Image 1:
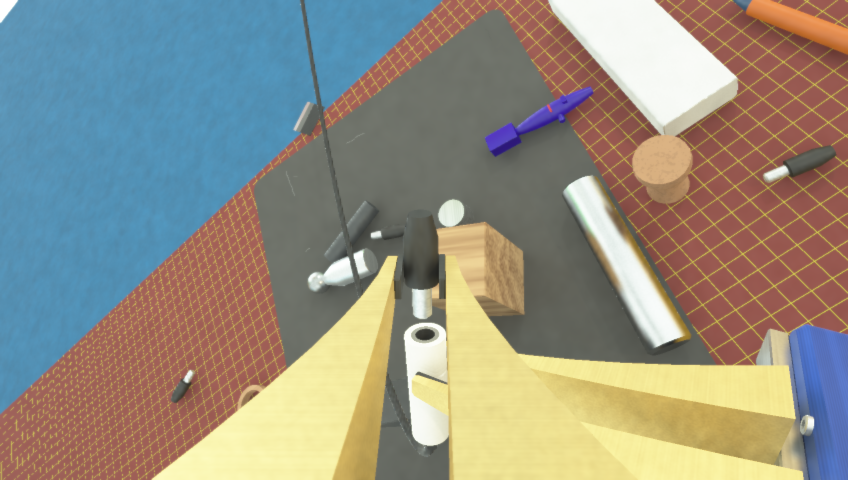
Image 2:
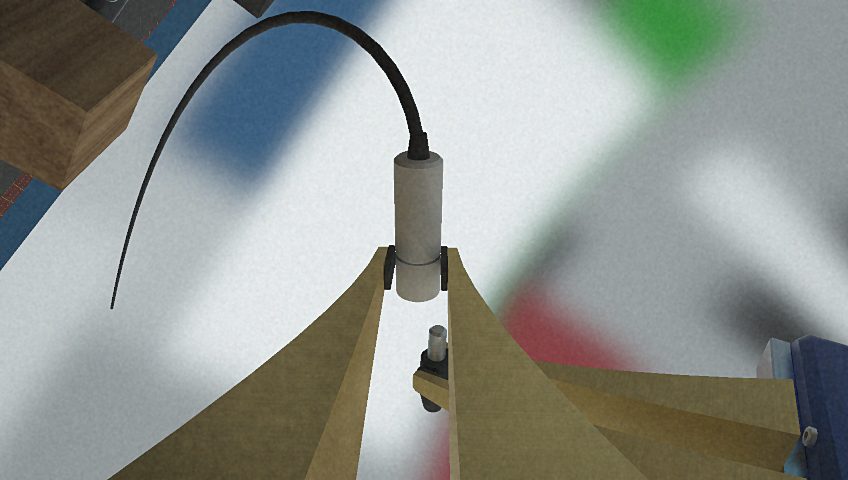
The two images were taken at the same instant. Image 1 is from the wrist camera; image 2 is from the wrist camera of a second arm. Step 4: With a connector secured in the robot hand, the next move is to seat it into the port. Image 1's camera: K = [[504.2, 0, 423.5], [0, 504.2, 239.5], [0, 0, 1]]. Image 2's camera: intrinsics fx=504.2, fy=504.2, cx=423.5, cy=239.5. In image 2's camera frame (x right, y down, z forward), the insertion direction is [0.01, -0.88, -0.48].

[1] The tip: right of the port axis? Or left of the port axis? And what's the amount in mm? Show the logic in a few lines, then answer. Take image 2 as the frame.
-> Tip at (438, 328), port at (417, 289)
Gap along the axis ≈ 11.6 mm
Pushed straight in, it lands at (439, 296)
Its miss has a component of 21.3 px right
Scale that way ≈ 3.46 px/mm
Offset = 21.3 / 3.46 = 6.2 mm
Final answer: 6.2 mm right
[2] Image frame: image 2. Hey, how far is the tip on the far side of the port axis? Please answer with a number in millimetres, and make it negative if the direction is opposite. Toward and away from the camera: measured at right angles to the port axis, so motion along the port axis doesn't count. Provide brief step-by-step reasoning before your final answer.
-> Image 2: tip at (438, 328), port at (417, 289)
Image 1: tip at (422, 315), port at (425, 334)
Let g be the gap along the axis, d the offset away from image 2's camera, and s the offset to the right in image 2
s ≈ 6.2 mm
In image 2 it looks 11.6 mm out along the axis: 0.83 g - 0.56 d + 0.01 s = 11.6
In image 1 it looks 5.4 mm out along the axis: 0.82 g + 0.31 d - 0.49 s = 5.4
Solving: g = 11.6 mm, d = -3.4 mm
Final answer: -3.4
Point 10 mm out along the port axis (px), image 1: (423, 307)
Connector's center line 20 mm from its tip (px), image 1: (421, 252)
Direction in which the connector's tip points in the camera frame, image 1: [0.02, 0.92, 0.40]
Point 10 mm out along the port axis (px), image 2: (417, 317)
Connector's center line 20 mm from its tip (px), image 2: (434, 379)
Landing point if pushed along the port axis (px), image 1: (424, 348)
